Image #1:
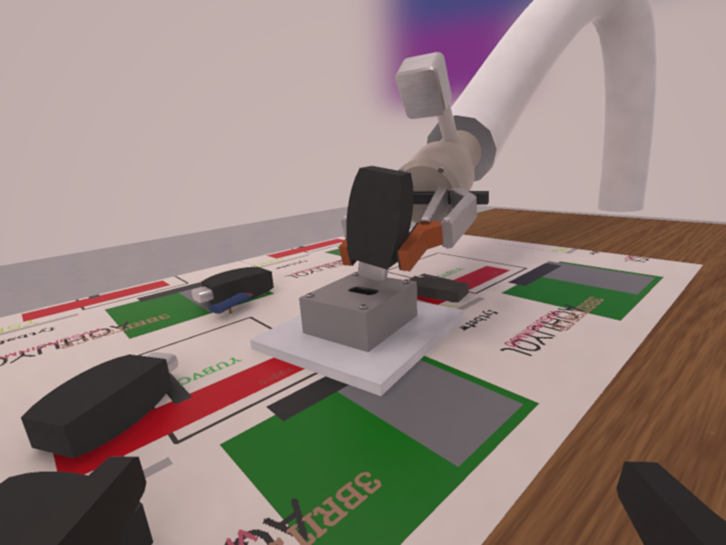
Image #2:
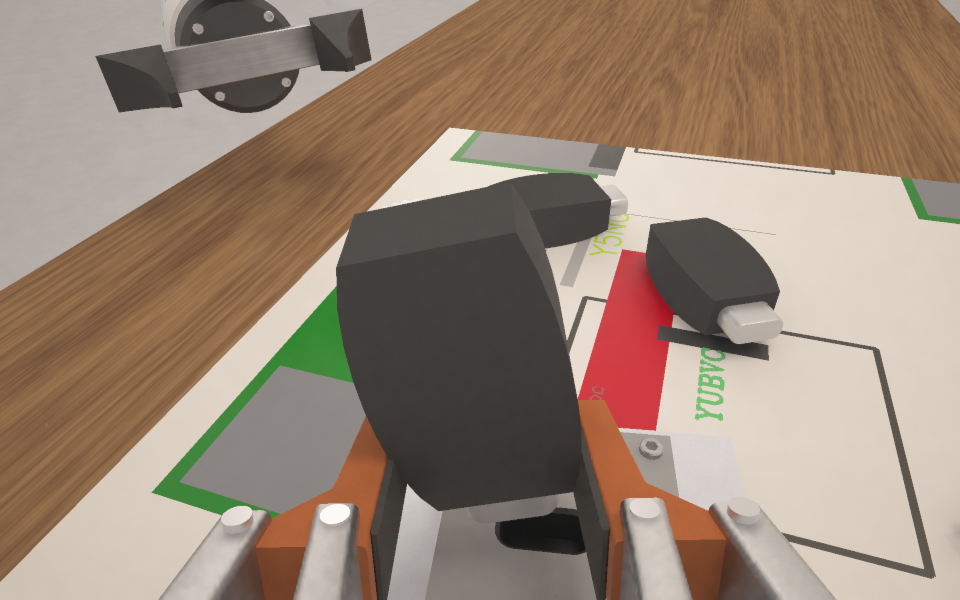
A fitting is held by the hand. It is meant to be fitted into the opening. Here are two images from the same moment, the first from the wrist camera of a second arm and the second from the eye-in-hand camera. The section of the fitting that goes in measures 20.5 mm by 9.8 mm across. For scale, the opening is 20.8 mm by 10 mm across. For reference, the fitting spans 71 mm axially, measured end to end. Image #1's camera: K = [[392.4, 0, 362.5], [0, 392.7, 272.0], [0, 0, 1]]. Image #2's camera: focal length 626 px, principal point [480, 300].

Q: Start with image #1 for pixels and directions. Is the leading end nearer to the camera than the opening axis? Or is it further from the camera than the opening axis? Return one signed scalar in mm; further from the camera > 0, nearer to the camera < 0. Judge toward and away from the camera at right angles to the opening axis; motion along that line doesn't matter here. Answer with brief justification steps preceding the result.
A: Image #1: leading end at [372, 276], opening at [363, 290]
Image #2: leading end at [513, 501], opening at [544, 528]
Let g be the gap along the axis, d the offset away from image #1's camera, and s the offset to the right in image #1
s ≈ 6.7 mm
In image #1 it looks 9.6 mm out along the axis: 0.94 g + 0.34 d = 9.6
In image #2 it looks 4.8 mm out along the axis: 0.55 g - 0.67 d - 0.5 s = 4.8
Solving: g = 11.3 mm, d = -2.9 mm
Answer: -2.9

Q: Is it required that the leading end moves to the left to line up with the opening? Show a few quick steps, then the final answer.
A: Leading end at [372, 276], opening at [363, 290]
Gap along the axis ≈ 11.3 mm
Pushed straight in, it lands at [372, 291]
Its miss has a component of 9.6 px to the right
Scale that way ≈ 1.43 px/mm
Offset = 9.6 / 1.43 = 6.7 mm
Answer: yes

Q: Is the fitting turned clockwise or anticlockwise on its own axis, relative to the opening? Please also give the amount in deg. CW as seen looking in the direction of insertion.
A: anticlockwise, 8°

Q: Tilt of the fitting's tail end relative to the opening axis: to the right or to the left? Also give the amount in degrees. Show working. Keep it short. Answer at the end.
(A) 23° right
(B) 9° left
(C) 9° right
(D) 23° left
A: Leading end at [372, 276]
50 mm back along its center line: [381, 204]
If it were straight, that would be at [368, 202]
The difference has a component of 12.6 px to the right
At about 1.56 px/mm, that's 12.6 / 1.56 = 8.1 mm
Its tail end leans asin(8.1 / 50) = 9° that way, so its leading end points to the left
Answer: C

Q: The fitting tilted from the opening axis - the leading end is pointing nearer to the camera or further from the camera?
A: further

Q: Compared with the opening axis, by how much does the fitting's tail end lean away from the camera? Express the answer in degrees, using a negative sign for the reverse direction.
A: -7

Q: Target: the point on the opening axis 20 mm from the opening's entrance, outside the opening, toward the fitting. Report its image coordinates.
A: [361, 263]

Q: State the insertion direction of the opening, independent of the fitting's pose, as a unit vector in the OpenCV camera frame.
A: [0.06, 0.95, 0.29]

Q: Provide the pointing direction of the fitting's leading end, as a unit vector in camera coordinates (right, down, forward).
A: [-0.10, 0.91, 0.40]

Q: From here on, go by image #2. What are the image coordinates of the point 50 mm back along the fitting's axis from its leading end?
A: [460, 327]

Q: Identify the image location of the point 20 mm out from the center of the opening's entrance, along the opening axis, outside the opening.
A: [547, 473]

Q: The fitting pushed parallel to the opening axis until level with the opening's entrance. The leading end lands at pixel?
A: [512, 531]
